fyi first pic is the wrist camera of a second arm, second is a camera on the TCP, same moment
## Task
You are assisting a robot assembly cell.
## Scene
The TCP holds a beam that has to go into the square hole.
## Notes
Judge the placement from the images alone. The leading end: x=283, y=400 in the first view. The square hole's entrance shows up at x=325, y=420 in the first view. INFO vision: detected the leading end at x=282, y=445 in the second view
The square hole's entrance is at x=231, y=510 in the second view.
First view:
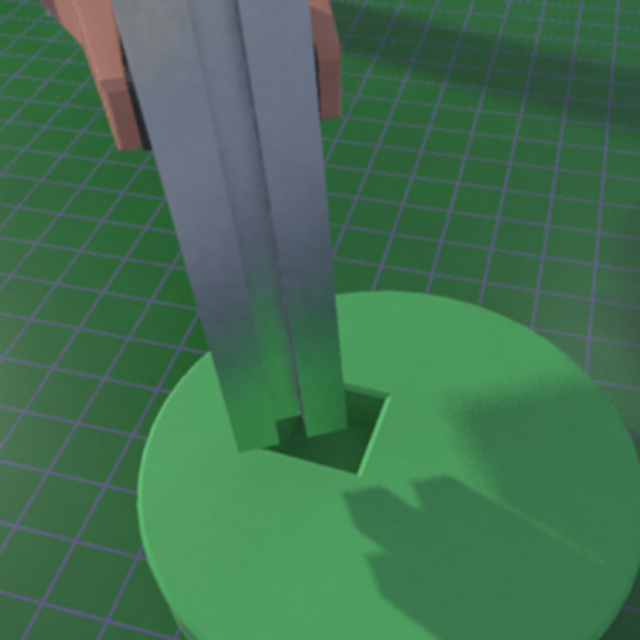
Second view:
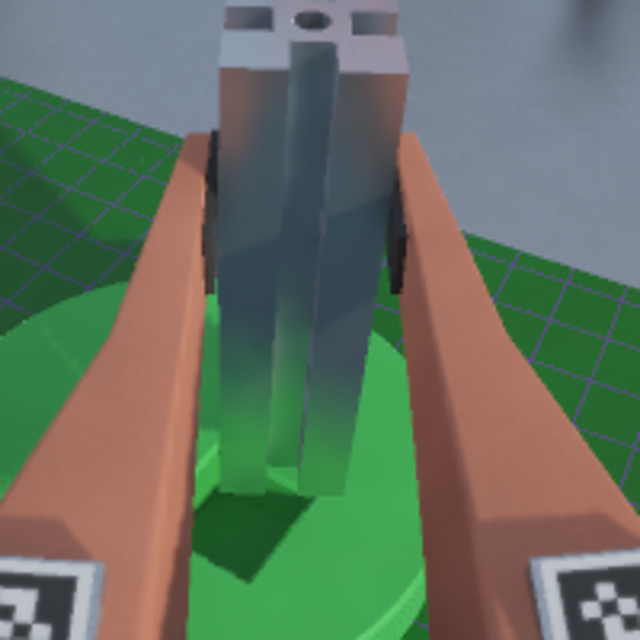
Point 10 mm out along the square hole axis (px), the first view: x=324, y=400
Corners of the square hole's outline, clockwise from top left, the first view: x=297, y=374, x=386, y=396, x=357, y=472, x=262, y=446
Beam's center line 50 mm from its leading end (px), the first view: x=255, y=256
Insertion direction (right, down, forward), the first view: [0.03, 0.60, 0.80]
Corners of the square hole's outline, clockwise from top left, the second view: x=217, y=448, x=311, y=496, x=247, y=578, x=150, y=522
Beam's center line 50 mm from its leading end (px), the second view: x=291, y=313
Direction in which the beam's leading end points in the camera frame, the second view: [-0.04, 0.79, 0.61]
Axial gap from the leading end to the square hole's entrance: 21.2 mm
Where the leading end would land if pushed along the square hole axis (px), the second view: x=281, y=492
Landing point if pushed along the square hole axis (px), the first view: x=288, y=444
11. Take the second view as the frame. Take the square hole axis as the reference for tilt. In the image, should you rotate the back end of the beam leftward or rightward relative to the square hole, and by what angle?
Leftward, 2°
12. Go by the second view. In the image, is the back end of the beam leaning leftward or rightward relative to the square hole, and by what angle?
Rightward, 2°
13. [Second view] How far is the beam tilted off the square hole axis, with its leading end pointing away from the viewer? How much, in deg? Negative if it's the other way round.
+3
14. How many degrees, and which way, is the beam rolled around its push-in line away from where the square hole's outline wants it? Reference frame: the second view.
32° counterclockwise.
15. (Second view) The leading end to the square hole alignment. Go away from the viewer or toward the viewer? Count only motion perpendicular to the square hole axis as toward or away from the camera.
Toward
